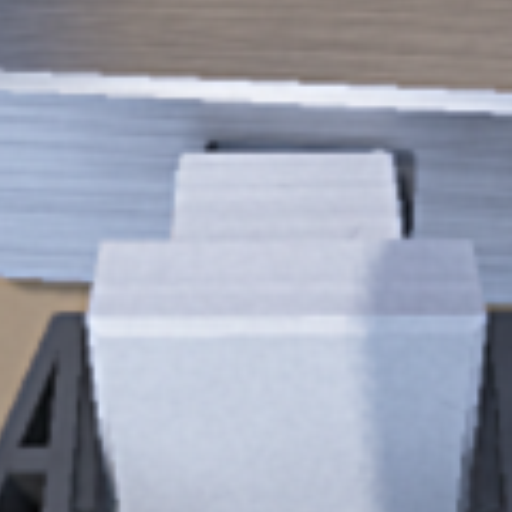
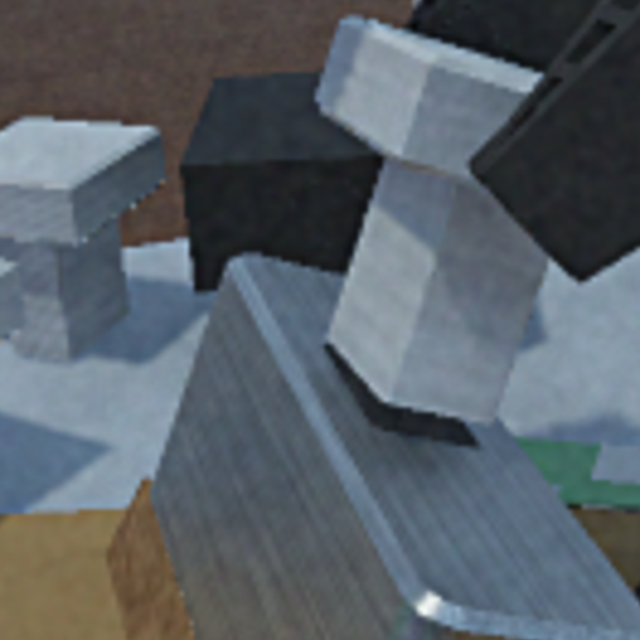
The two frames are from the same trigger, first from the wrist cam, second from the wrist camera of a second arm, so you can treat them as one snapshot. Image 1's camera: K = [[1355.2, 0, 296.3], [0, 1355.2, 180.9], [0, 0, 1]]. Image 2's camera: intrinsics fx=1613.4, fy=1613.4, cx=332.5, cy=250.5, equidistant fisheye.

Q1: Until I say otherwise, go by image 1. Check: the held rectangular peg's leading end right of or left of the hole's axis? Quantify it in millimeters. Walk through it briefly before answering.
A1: Tip at [286, 206], hole at [310, 198]
Gap along the axis ≈ 2.9 mm
Pushed straight in, it lands at [288, 190]
Its miss has a component of 22.4 px left
Scale that way ≈ 9.43 px/mm
Offset = 22.4 / 9.43 = 2.4 mm
Answer: Left, 2.4 mm
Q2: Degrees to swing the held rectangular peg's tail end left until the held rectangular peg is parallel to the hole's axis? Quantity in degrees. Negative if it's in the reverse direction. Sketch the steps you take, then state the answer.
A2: Tip at [286, 206]
30 mm back along its center line: [287, 411]
If it were straight, that would be at [254, 411]
The difference has a component of 33.0 px right
At about 11.63 px/mm, that's 33.0 / 11.63 = 2.8 mm
Its tail end leans asin(2.8 / 30) = 5° that way, so its tip points left
Answer: 5
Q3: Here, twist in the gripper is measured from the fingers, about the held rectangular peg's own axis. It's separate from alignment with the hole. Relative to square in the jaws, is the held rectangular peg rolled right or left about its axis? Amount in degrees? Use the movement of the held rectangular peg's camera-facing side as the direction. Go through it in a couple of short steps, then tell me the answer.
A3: Across its tip, its midline runs from [181, 207] to [390, 206]
Square in the fingers, that would run from [181, 207] to [390, 206]
So it's rolled about 0°
Answer: 0°
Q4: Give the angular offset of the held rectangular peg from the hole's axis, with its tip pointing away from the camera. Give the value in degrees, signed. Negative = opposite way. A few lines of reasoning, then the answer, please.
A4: If it were straight, the held rectangular peg would be seen about 36° from end-on
It's seen about 36° from end-on
Its tail end leans 36 - 36 = 0°
Answer: 0
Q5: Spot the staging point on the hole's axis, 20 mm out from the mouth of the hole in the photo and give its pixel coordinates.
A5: [293, 322]
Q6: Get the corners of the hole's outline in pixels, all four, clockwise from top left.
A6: [204, 139], [417, 149], [411, 255], [209, 245]
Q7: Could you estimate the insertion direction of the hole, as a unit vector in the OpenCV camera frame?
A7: [0.09, -0.57, 0.82]
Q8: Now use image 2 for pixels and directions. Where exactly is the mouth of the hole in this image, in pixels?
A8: [399, 394]
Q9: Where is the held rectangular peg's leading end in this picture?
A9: [407, 379]
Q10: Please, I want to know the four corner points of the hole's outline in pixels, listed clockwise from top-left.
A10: [320, 342], [424, 366], [484, 450], [371, 427]
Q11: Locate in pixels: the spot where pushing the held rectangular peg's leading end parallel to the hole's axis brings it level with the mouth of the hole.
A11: [398, 402]
